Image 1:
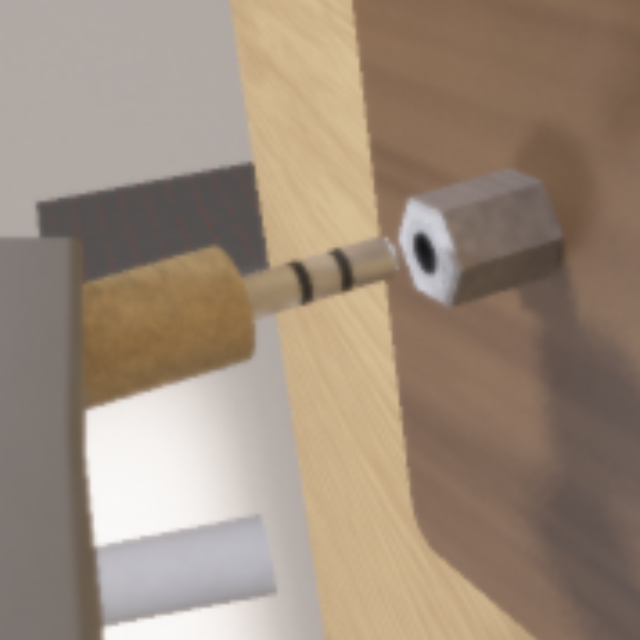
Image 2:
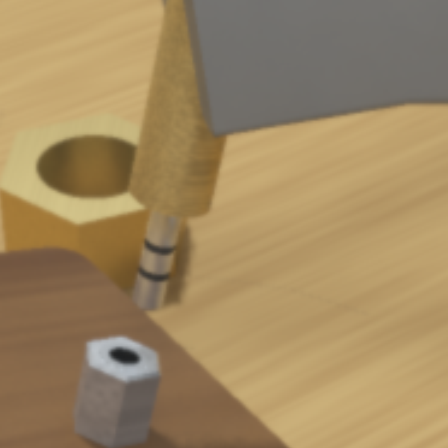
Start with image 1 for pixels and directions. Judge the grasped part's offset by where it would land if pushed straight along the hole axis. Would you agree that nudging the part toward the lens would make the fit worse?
Yes

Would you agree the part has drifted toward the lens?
Yes

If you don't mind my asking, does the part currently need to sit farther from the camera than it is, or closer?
farther

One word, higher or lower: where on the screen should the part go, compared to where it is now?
lower

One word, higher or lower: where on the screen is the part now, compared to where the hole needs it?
higher

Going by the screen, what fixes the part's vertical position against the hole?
Bring it lower
